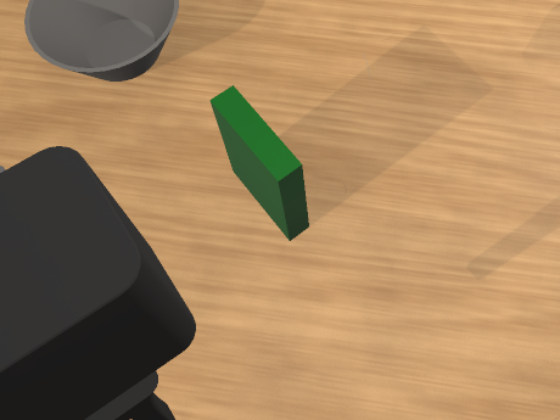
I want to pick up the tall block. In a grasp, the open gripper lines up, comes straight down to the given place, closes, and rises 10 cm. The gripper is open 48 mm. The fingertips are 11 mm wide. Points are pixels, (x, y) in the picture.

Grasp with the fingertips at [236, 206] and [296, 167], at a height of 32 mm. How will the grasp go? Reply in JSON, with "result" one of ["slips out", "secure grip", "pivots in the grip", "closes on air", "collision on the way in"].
{"result": "secure grip"}
